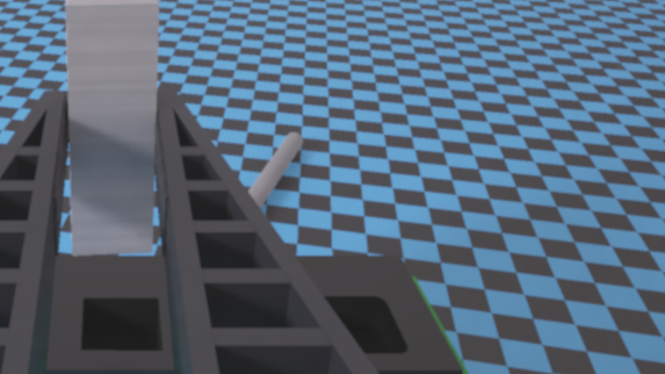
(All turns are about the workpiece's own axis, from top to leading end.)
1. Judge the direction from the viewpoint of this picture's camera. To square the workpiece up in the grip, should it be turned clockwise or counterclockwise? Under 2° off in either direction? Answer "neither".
Clockwise
